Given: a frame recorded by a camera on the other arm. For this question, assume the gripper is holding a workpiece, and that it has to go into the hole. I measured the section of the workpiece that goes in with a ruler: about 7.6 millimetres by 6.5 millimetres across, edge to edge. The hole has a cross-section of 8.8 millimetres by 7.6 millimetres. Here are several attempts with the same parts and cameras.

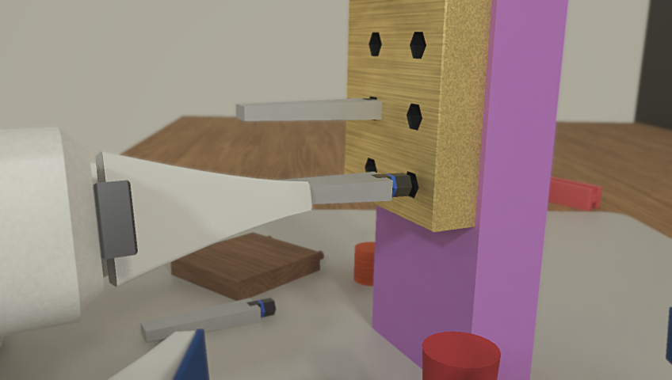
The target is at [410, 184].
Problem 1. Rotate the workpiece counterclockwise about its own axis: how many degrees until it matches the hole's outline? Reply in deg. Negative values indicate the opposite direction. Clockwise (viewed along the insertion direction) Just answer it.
1

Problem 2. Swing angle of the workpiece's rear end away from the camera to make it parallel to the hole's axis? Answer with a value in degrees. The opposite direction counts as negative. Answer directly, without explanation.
-2
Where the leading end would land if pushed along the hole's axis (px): [411, 183]

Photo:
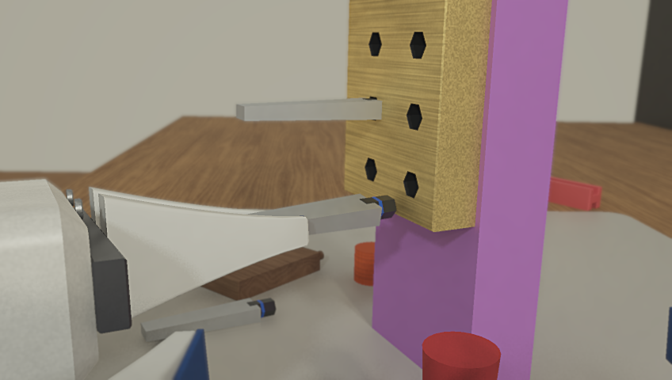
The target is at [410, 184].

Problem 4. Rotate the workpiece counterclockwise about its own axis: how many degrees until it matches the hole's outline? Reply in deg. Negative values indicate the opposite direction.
9

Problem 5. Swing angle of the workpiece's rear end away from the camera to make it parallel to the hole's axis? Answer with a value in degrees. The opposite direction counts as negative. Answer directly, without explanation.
7
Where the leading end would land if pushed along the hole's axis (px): [395, 205]

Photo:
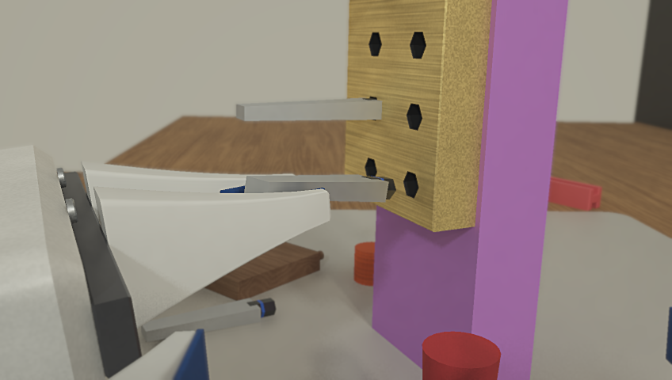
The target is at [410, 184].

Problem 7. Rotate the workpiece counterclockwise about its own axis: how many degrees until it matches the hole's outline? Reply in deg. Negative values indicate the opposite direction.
0

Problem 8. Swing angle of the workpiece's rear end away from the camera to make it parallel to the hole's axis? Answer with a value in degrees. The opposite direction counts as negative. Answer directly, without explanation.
24
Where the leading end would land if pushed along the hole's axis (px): [402, 186]

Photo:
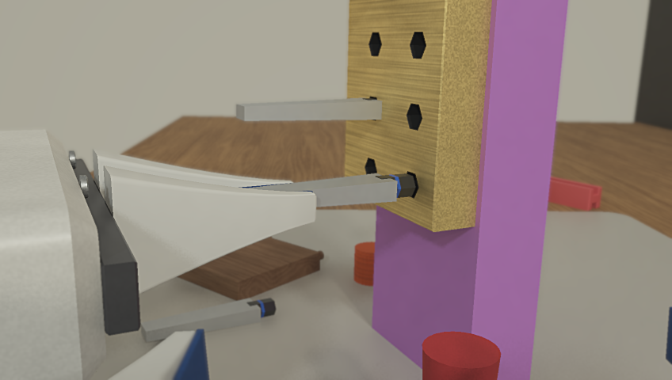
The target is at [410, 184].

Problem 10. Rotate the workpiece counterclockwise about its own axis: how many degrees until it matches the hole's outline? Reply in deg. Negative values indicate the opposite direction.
0

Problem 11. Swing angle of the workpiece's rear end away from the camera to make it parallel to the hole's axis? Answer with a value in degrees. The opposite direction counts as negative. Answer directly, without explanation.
0
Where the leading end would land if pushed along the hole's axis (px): [410, 184]

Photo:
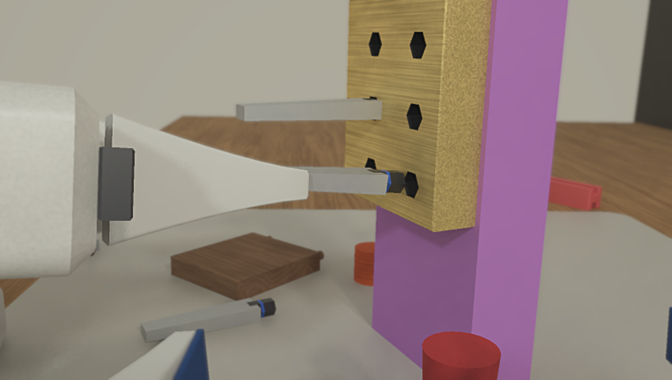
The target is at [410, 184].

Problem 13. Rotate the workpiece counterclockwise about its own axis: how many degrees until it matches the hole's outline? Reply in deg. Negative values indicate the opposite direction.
0

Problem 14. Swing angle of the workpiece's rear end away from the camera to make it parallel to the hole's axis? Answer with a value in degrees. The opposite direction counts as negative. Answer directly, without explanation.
1
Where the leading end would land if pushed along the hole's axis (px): [400, 181]

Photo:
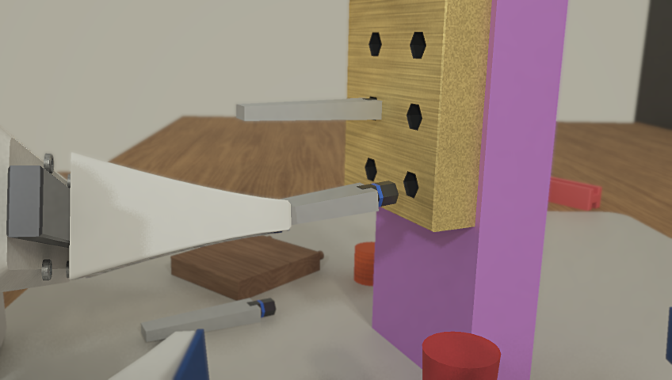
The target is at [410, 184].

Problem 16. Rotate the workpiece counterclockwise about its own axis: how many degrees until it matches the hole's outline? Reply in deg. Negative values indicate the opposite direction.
-1

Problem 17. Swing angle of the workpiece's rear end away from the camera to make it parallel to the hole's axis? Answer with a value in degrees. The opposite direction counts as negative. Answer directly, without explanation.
-4
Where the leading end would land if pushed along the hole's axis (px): [410, 190]
